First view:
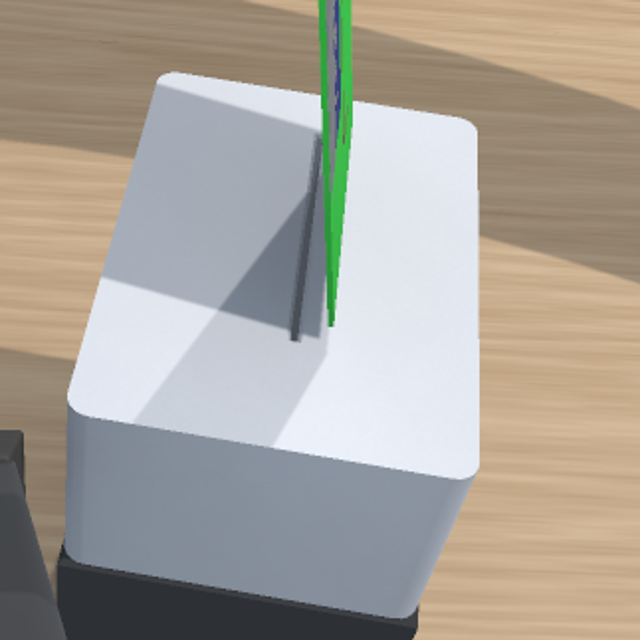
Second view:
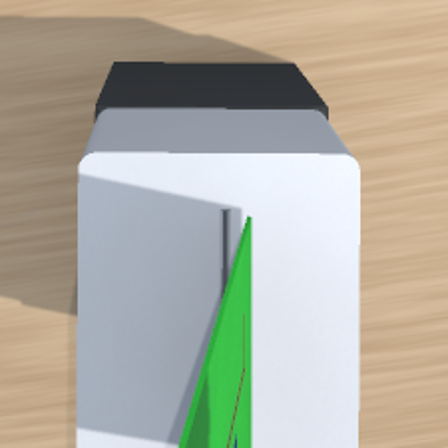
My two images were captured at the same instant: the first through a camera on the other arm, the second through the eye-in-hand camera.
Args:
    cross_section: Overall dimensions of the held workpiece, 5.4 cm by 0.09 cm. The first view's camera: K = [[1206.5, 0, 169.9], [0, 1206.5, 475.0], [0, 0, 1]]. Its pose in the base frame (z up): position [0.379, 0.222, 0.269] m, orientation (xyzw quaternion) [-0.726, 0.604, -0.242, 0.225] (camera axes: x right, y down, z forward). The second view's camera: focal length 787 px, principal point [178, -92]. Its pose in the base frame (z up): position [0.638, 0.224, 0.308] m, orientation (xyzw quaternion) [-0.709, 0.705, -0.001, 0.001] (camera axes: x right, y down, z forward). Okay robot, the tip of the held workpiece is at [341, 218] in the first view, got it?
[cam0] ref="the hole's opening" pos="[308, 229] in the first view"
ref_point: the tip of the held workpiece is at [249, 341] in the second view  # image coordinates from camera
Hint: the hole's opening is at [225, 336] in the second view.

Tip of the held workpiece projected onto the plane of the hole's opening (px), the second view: [248, 333]
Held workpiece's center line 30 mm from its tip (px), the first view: [338, 59]
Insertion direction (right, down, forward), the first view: [-0.08, 0.62, 0.78]
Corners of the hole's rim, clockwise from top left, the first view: [316, 138], [323, 139], [298, 335], [291, 333]
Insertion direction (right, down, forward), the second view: [0.00, 0.00, 1.00]
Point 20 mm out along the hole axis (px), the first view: [329, 131]
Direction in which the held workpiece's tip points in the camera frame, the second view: [0.20, 0.00, 0.98]
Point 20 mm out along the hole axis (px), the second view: [231, 391]
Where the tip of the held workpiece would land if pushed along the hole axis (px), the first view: [337, 232]

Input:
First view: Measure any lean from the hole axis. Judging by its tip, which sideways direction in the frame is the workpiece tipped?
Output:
Right

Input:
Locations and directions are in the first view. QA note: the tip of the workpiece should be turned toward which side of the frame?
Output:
Left
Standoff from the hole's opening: 3 mm

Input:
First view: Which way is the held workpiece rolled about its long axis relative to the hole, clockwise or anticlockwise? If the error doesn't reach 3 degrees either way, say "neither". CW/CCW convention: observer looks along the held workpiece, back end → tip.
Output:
neither
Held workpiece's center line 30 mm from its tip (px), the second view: [230, 432]

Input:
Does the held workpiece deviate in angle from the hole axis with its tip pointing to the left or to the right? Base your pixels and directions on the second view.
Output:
Right
